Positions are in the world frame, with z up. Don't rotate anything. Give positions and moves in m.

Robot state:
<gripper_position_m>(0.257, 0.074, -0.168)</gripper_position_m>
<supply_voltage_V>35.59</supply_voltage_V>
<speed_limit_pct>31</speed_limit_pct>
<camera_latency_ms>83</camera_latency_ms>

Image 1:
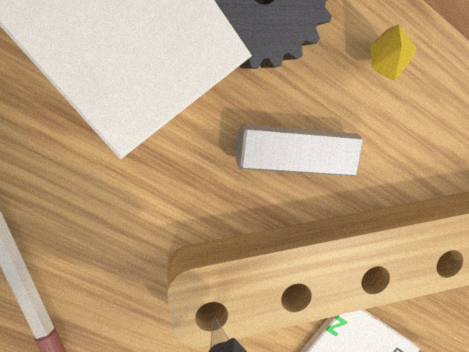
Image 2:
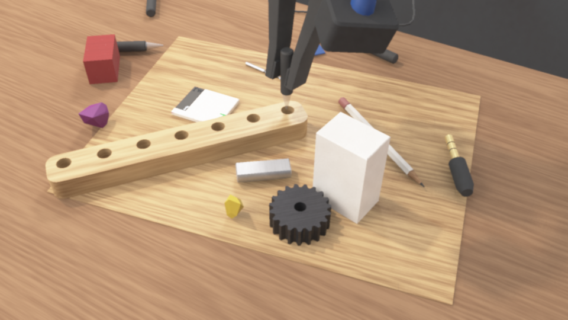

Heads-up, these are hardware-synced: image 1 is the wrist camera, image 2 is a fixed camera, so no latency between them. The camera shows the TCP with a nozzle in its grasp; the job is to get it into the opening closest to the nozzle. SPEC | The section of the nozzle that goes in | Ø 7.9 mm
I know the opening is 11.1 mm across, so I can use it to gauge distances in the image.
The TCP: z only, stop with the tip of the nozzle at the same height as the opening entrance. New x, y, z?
(0.257, 0.074, -0.169)

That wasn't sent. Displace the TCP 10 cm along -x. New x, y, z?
(0.157, 0.074, -0.168)
